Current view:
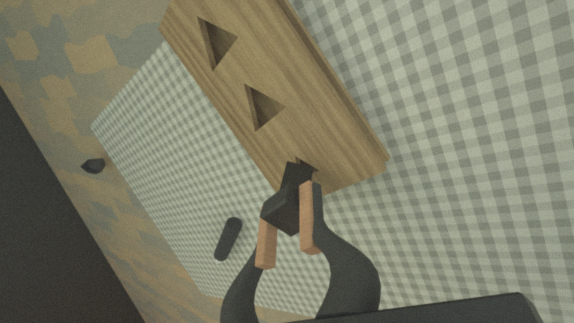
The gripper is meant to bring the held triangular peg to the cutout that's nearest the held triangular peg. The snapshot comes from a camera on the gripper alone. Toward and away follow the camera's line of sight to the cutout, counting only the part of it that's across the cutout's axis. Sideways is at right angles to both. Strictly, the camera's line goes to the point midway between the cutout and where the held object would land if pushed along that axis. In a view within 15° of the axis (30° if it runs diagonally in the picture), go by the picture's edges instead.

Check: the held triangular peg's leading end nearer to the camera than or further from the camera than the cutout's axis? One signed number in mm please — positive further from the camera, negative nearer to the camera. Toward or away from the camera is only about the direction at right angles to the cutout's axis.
-1.3
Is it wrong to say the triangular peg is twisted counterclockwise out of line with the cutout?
No
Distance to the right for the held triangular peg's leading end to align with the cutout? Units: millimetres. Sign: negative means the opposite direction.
2.2
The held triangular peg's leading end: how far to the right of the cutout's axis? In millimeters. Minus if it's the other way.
-2.2
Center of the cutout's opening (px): (304, 169)
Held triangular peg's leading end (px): (298, 169)
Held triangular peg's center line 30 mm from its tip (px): (289, 214)
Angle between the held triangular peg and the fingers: 12°
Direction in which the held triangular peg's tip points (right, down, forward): [0.17, -0.65, 0.74]
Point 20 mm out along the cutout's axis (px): (286, 188)
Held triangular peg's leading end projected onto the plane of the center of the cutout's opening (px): (302, 165)
